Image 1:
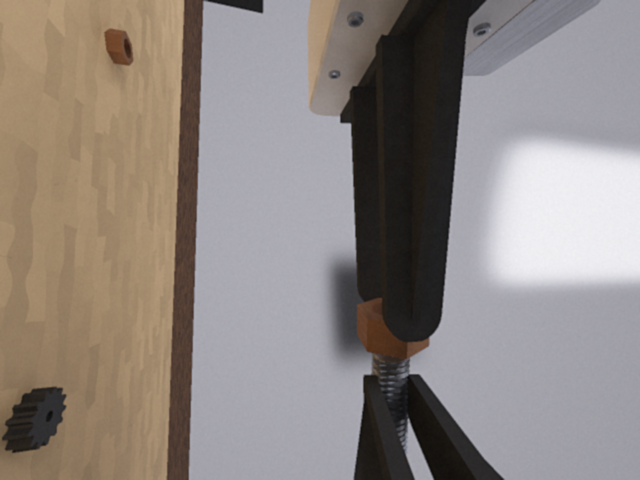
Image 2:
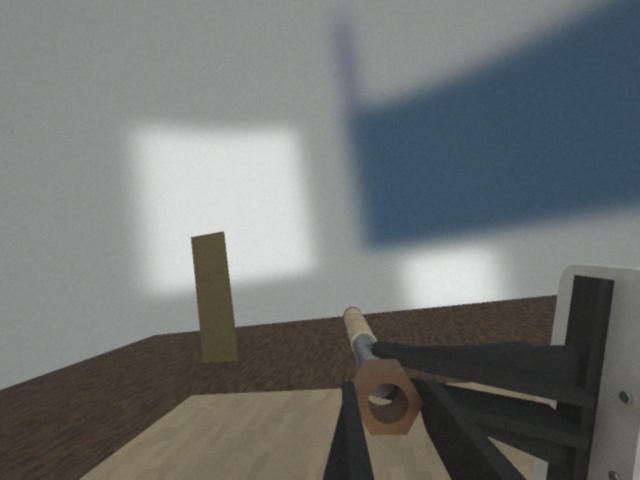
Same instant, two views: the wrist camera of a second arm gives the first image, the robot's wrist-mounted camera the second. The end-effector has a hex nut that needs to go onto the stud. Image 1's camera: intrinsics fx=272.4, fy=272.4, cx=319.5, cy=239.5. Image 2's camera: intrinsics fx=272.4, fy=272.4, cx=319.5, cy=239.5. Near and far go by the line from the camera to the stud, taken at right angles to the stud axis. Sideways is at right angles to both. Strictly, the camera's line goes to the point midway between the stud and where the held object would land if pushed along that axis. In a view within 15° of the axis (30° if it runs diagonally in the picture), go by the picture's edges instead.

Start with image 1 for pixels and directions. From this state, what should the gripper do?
It's lined up and straight, so push it straight on.
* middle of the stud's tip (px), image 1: (390, 351)
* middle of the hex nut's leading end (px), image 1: (391, 340)
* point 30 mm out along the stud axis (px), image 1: (391, 282)
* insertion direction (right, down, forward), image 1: [0.01, 0.99, 0.12]
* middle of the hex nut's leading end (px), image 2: (381, 386)
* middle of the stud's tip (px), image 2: (379, 381)
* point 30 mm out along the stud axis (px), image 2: (395, 421)
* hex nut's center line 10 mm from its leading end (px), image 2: (386, 398)
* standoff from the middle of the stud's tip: 5.1 mm
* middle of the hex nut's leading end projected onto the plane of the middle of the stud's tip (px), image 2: (379, 381)
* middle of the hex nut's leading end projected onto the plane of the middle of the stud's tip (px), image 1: (390, 351)
